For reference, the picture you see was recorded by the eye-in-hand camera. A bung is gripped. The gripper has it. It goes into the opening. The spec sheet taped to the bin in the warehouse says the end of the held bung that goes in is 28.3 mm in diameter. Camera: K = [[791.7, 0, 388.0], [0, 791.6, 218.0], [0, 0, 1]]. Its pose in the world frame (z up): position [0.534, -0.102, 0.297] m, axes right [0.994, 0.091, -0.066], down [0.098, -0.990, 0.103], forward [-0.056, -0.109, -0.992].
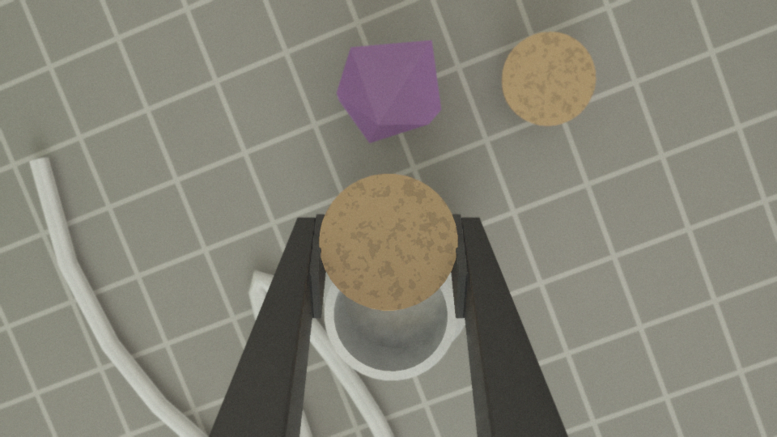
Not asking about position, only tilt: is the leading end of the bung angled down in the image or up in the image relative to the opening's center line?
down
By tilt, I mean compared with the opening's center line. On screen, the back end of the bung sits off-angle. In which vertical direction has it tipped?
Up
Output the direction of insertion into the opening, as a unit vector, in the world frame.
[0.00, 0.00, -1.00]
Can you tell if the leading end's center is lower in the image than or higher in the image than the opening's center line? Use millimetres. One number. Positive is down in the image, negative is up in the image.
-16
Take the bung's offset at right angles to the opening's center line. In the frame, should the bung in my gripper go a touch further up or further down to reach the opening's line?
down
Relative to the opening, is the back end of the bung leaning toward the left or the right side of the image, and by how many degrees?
Toward the right side, 4 degrees
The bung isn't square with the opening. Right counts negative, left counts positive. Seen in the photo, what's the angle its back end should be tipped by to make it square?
4°
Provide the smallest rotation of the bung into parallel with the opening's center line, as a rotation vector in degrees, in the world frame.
[18, -2, 0]
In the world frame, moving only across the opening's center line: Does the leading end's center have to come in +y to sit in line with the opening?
no
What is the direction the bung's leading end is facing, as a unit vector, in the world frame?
[-0.04, -0.30, -0.95]
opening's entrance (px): (390, 315)
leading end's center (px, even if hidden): (388, 256)
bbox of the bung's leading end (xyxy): [339, 208, 437, 305]
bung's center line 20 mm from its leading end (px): (388, 242)
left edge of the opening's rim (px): (333, 314)
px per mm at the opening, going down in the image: 3.9
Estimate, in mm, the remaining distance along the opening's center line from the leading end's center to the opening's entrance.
Hard to tell when looking along the axis: about 0 to 18 mm. A look from the side would help.
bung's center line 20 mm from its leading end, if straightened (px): (382, 270)
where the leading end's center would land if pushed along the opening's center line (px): (390, 252)
